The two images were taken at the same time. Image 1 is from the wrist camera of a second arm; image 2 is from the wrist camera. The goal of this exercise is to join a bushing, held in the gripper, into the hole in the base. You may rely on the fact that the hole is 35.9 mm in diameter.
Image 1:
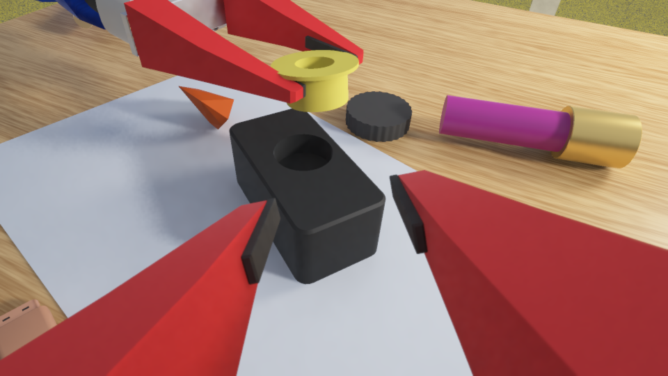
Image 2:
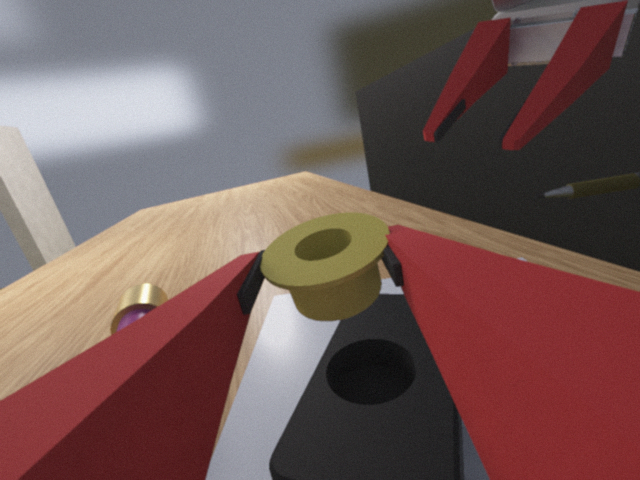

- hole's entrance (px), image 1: (303, 151)
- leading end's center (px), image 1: (317, 99)
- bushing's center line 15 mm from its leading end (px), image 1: (315, 72)
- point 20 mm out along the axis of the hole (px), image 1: (303, 123)
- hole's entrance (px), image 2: (369, 367)
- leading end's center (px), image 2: (336, 288)
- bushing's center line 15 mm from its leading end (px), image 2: (326, 256)
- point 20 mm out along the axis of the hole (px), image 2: (361, 325)
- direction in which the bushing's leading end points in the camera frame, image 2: [0.27, 0.85, 0.46]
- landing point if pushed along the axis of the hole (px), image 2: (352, 362)
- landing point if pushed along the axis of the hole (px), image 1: (316, 149)
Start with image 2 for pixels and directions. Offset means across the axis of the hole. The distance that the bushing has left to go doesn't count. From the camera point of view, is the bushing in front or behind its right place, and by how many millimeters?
Behind, 4.8 mm
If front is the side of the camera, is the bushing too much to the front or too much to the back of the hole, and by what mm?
Too much to the back, 4.8 mm.
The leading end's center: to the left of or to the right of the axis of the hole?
left
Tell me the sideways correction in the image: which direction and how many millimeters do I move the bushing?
Right, 6.6 mm
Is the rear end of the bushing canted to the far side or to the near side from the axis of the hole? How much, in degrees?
10° to the near side
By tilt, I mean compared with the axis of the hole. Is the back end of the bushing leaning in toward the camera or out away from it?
toward
